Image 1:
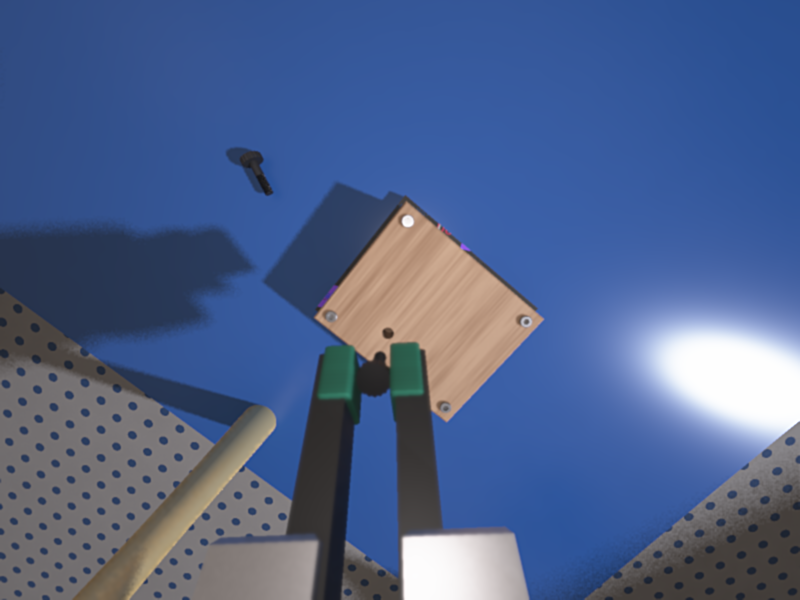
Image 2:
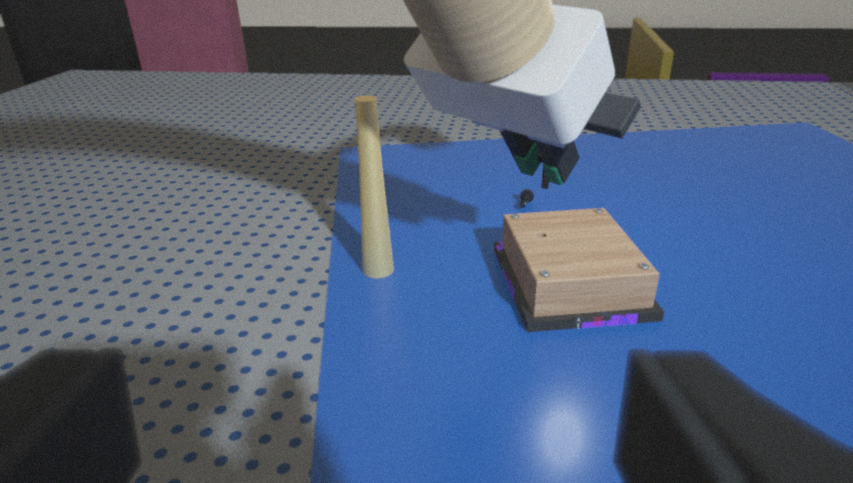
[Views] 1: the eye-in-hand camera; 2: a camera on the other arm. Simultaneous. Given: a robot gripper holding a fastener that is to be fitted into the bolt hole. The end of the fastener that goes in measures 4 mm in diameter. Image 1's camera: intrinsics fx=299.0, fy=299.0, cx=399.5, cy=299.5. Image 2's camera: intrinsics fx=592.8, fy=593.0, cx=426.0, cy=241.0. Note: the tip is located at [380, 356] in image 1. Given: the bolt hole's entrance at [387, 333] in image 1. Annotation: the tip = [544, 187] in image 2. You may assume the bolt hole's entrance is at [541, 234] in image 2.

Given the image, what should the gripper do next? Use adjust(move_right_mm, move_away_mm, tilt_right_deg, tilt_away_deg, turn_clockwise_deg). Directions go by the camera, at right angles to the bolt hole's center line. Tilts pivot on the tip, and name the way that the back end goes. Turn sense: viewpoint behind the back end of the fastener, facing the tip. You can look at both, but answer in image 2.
adjust(0.4, -0.2, 0, 0, 0)
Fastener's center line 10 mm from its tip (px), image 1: [376, 368]
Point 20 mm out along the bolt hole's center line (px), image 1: [383, 349]
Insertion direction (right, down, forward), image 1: [0.03, -0.16, 0.99]
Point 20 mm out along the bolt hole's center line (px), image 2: [544, 201]
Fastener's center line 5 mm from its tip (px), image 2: [545, 178]
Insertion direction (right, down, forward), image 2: [0.02, 0.87, 0.49]
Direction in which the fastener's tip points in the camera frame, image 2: [0.02, 0.87, 0.48]
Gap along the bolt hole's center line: 28 mm
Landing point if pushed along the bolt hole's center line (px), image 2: [541, 234]
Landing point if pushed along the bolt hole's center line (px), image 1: [386, 333]
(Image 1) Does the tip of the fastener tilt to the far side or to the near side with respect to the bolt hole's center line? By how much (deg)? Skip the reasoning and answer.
Near side, 0.1 degrees
